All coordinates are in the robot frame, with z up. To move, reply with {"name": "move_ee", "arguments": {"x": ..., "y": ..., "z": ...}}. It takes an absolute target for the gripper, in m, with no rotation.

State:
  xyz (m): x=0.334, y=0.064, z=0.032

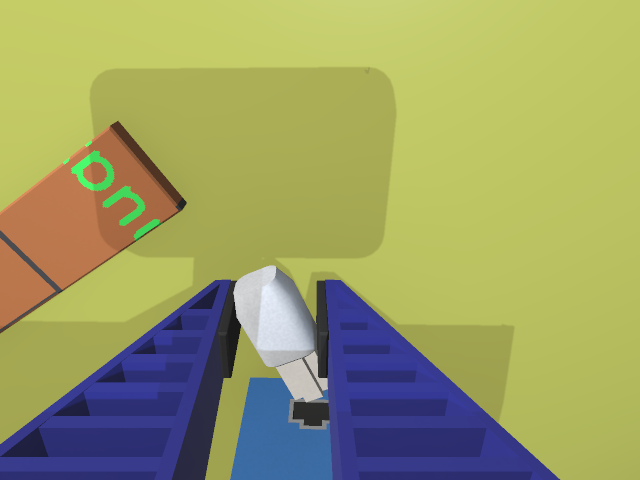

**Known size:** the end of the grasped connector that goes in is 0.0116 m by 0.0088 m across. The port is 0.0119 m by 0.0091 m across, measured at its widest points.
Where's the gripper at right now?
x=0.334, y=0.064, z=0.032
